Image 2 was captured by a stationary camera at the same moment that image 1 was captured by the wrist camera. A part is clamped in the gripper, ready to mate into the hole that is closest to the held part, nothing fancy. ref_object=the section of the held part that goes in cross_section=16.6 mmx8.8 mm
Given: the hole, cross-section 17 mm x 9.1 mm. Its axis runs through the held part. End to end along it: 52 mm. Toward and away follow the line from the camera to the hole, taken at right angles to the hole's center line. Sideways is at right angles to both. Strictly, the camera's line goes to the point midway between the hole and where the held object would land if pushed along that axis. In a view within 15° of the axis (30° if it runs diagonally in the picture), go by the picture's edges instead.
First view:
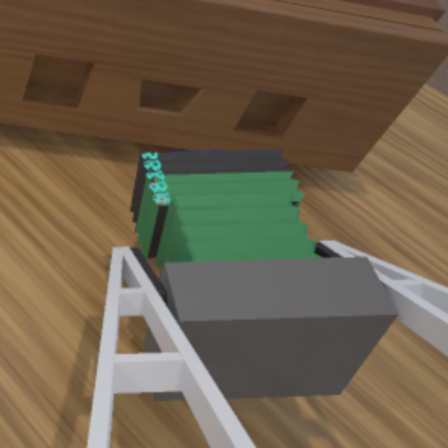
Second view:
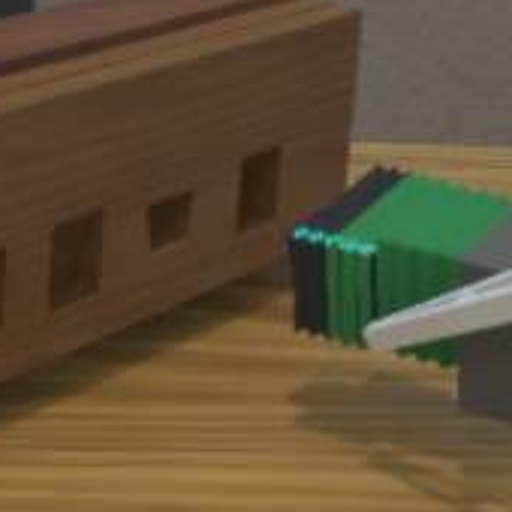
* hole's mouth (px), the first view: (166, 99)
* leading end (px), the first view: (195, 160)
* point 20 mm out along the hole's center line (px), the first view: (183, 148)
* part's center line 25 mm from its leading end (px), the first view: (224, 242)
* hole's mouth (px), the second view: (173, 222)
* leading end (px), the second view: (303, 237)
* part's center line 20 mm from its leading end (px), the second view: (401, 262)
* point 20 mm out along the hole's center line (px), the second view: (265, 246)
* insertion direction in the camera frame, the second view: [-0.88, -0.22, 0.42]
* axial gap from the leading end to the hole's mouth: 2.8 cm
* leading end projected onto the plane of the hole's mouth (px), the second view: (173, 205)
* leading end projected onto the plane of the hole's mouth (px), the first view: (170, 89)
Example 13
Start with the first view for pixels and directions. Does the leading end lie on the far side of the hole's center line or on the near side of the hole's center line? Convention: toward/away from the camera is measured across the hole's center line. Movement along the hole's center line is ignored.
near side
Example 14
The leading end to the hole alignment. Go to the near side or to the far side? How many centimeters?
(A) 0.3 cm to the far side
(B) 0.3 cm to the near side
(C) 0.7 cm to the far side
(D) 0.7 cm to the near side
A
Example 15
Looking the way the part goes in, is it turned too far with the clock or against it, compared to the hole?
Against it
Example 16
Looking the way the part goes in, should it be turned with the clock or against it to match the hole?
With it
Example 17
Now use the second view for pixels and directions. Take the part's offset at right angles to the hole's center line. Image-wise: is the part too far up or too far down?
Too far up
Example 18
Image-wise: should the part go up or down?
Down
